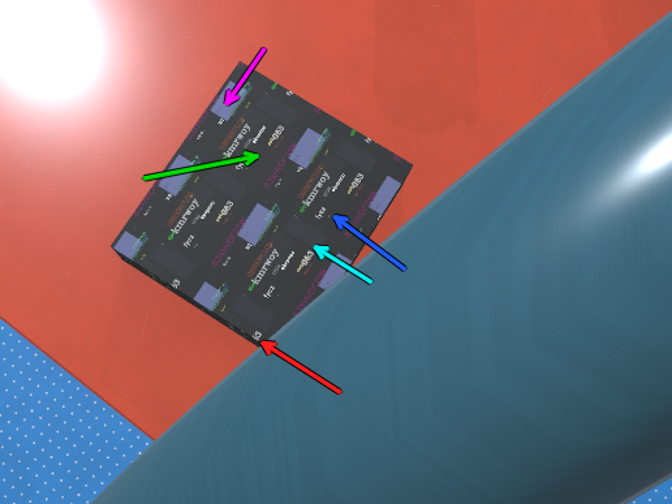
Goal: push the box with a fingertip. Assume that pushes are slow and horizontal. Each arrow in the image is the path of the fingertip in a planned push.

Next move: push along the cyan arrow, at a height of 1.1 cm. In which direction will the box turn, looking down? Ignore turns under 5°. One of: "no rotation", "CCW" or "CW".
no rotation
